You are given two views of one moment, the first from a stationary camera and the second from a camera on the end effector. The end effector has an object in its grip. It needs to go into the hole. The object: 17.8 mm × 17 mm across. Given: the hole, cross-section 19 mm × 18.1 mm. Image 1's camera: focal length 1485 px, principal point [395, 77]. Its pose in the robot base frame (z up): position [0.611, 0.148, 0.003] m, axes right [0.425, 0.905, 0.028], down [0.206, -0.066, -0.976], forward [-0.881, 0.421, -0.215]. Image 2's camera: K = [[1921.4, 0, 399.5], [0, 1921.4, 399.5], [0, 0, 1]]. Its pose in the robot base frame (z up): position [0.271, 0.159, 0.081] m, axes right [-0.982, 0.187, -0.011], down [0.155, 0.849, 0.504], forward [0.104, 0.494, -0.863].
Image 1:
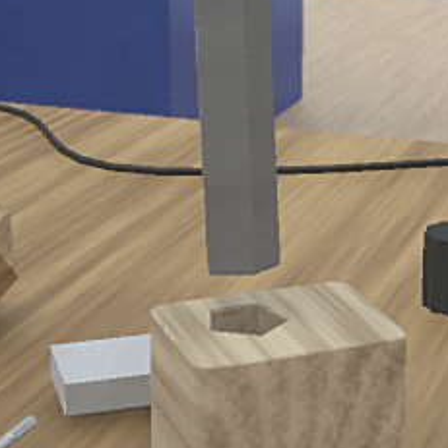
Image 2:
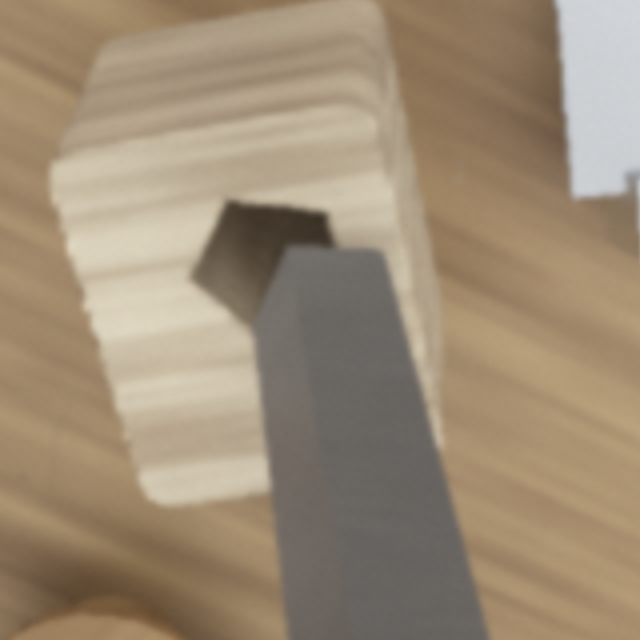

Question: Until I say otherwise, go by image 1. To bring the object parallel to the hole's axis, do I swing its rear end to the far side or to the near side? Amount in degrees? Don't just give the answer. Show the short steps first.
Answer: Tip at [240, 268]
50 mm back along its center line: [230, 55]
If it were straight, that would be at [241, 59]
The difference has a component of 5.4 px to the far side
At about 0.89 px/mm, that's 5.4 / 0.89 = 6.1 mm
Its rear end leans asin(6.1 / 50) = 7° that way, so its tip points to the near side
Answer: 7° to the near side

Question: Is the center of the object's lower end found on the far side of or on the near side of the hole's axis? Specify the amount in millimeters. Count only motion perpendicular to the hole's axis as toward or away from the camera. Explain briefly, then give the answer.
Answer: Image 1: tip at [240, 268], hole at [245, 319]
Image 2: tip at [330, 305], hole at [270, 268]
Let g be the gap along the axis, d the offset away from image 1's camera, and s the offset to the right in image 1
s ≈ -1.3 mm
In image 1 it looks 11.7 mm out along the axis: 0.93 g + 0.37 d = 11.7
In image 2 it looks 7.5 mm across the axis (right is positive): 1.0 d + 0.02 s = 7.5
Solving: g = 9.6 mm, d = 7.5 mm
Answer: 7.5 mm to the far side

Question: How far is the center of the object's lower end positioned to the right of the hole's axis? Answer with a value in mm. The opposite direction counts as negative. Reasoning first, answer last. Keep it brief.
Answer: Tip at [240, 268], hole at [245, 319]
Gap along the axis ≈ 9.6 mm
Pushed straight in, it lands at [240, 307]
Its miss has a component of 5.4 px left
Scale that way ≈ 4.33 px/mm
Offset = 5.4 / 4.33 = 1.2 mm
Answer: -1.2

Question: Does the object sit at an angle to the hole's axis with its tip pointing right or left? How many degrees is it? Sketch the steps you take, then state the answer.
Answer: Tip at [240, 268]
50 mm back along its center line: [230, 55]
If it were straight, that would be at [241, 59]
The difference has a component of 11.4 px left
At about 4.42 px/mm, that's 11.4 / 4.42 = 2.6 mm
Its rear end leans asin(2.6 / 50) = 3° that way, so its tip points right
Answer: 3° right
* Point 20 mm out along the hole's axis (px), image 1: [246, 236]
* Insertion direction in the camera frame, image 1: [-0.03, 0.98, 0.21]
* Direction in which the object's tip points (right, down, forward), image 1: [0.04, 0.99, 0.10]
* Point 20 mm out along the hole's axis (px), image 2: [257, 349]
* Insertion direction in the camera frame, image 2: [0.01, -0.50, 0.86]
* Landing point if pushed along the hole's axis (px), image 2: [333, 268]
